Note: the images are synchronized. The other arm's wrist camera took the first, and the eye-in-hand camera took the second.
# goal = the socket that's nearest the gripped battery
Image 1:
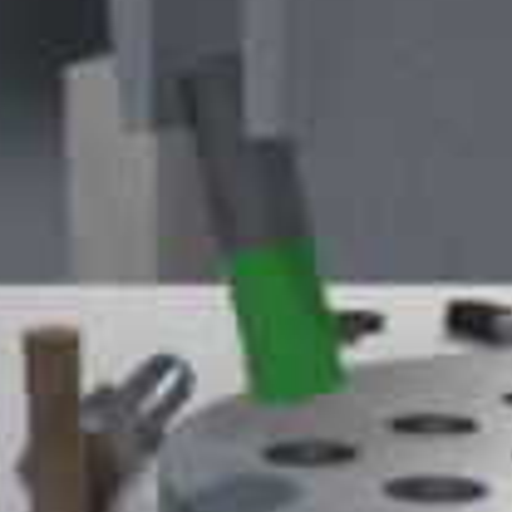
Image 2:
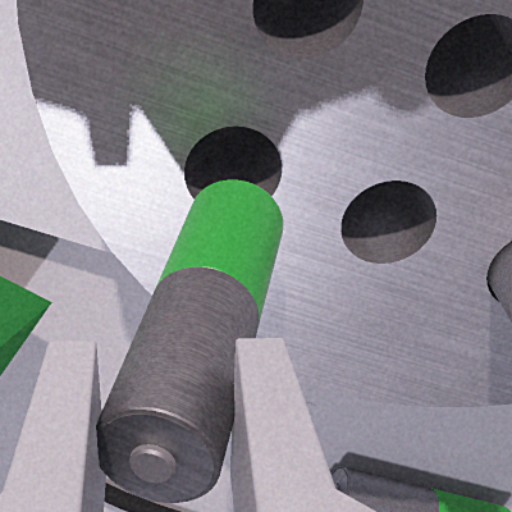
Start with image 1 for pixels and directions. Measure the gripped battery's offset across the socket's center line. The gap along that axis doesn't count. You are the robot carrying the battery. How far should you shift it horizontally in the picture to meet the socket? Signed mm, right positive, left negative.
+1.6 mm
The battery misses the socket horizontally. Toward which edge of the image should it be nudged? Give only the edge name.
right
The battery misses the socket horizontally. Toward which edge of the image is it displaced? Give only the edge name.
left
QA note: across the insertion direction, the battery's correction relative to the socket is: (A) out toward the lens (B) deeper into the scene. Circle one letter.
B
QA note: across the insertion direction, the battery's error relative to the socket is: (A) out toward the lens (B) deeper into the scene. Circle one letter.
A
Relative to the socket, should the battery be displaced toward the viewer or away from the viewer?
Away from the viewer
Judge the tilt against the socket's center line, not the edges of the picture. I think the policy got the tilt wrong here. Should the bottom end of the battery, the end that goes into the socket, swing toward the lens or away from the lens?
away
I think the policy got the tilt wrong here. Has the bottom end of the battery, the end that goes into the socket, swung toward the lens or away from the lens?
toward
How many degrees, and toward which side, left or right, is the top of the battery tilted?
14 degrees, left
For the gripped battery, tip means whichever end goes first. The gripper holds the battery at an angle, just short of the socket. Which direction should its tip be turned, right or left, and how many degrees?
Left, 14 degrees
